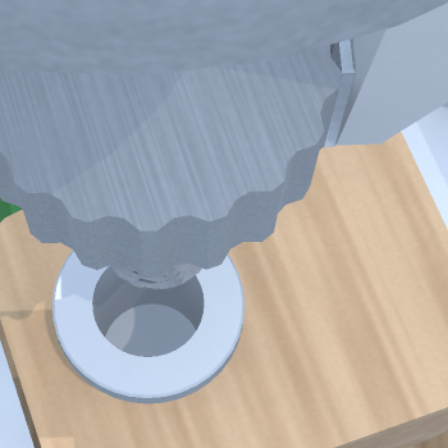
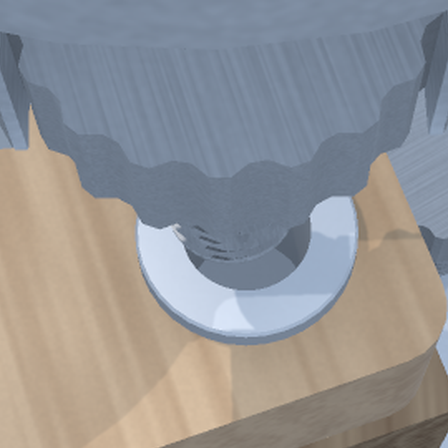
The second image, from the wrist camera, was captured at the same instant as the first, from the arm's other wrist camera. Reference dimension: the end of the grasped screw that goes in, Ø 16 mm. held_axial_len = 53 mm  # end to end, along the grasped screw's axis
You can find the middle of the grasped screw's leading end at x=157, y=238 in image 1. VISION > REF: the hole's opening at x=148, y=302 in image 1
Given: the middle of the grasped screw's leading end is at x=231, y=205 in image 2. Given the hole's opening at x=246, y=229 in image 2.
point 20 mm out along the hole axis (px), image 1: x=144, y=258
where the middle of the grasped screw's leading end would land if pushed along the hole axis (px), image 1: x=159, y=279
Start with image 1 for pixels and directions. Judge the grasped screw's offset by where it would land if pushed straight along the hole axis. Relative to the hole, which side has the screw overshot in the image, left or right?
Right
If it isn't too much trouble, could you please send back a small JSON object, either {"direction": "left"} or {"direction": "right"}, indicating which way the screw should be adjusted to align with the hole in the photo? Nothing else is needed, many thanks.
{"direction": "left"}
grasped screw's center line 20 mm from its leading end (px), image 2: x=228, y=134
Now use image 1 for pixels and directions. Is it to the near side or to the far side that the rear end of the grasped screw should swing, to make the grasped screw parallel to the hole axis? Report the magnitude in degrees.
0°
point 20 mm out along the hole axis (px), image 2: x=245, y=168
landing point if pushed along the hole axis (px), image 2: x=233, y=256
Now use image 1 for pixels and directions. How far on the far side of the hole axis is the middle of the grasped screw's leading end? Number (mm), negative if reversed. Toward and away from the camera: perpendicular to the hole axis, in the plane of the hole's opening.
4
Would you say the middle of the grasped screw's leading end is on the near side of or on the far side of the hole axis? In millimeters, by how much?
far side, 4 mm
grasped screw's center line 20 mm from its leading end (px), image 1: x=155, y=182
